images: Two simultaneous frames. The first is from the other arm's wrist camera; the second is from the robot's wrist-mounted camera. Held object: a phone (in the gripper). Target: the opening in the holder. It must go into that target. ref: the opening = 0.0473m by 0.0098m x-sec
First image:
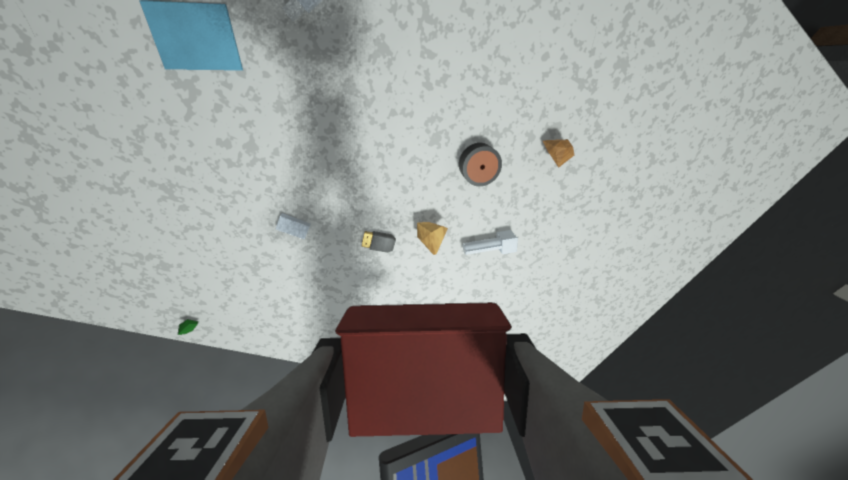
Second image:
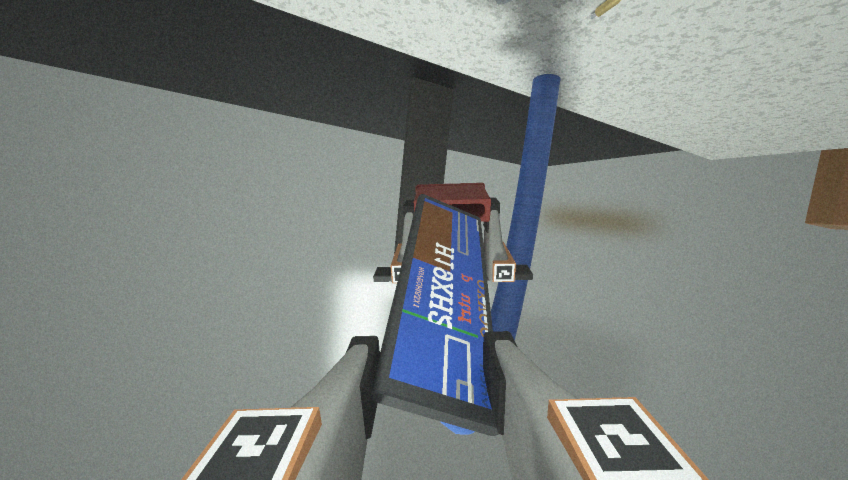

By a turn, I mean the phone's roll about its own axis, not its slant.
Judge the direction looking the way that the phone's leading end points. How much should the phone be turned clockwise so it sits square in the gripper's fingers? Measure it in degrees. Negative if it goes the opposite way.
-25
